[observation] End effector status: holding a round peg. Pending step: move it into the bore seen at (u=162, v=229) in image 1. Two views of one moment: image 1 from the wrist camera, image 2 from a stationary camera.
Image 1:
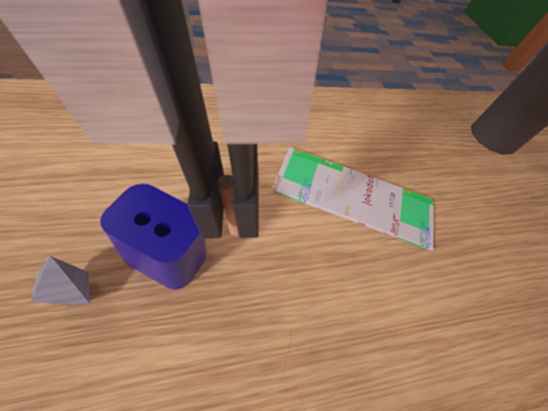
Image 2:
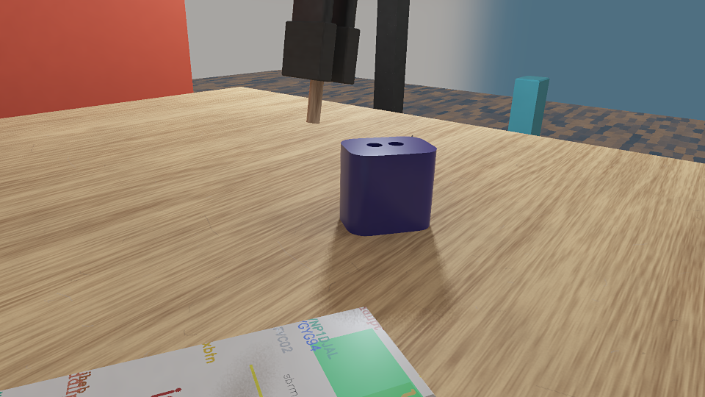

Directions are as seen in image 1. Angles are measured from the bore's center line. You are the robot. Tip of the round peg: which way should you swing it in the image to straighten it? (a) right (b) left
b
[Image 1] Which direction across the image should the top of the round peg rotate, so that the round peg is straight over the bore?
Right
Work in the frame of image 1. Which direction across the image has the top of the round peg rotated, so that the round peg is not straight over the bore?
Left
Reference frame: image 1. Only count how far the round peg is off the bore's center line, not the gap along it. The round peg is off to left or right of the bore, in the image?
Right
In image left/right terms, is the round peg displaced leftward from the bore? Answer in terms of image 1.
No
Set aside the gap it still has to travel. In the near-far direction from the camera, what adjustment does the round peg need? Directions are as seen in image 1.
Move it farther from the camera.
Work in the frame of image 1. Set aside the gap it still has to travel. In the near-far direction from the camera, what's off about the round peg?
It's too near the camera.
